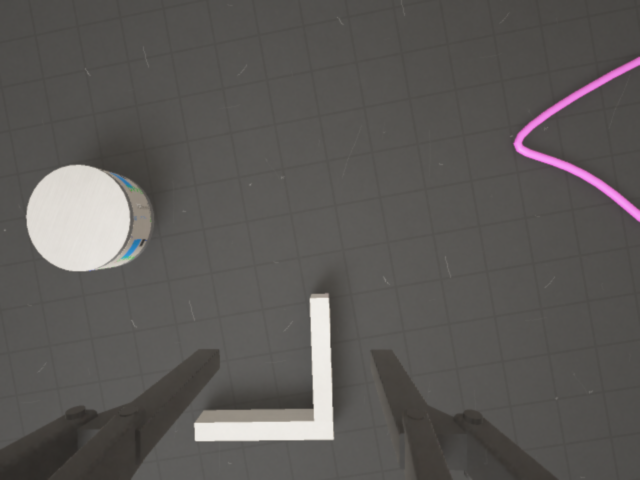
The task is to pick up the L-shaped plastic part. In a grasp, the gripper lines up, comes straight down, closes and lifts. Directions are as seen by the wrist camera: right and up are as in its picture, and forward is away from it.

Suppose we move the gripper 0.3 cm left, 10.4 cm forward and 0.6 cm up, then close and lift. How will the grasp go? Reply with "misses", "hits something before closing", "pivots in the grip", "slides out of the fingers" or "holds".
misses

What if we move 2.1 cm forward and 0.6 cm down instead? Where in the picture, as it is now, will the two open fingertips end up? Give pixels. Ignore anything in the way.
(232, 354) and (363, 355)

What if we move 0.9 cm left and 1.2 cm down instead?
(199, 386) and (349, 387)
